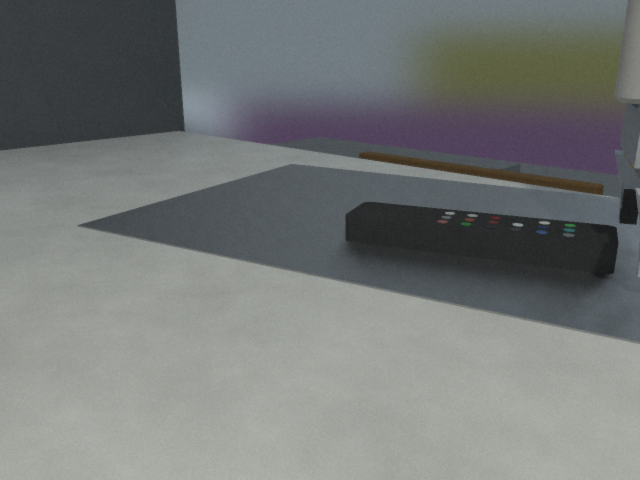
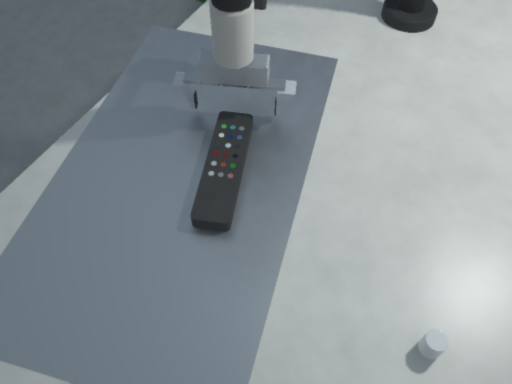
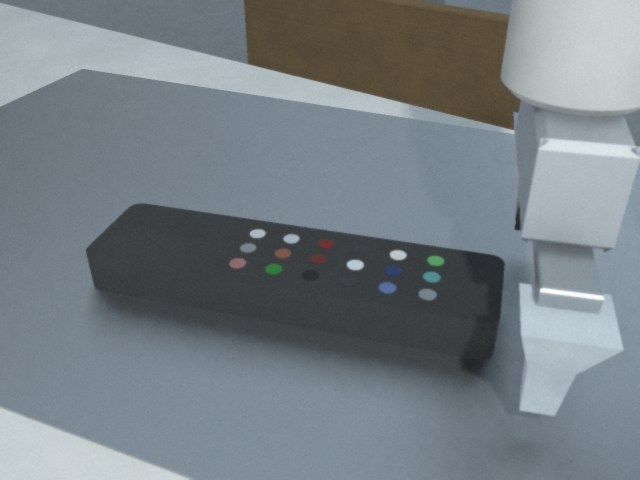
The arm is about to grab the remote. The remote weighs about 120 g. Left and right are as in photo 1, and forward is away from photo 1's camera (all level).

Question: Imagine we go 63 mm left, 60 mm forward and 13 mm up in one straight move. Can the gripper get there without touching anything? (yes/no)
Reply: yes
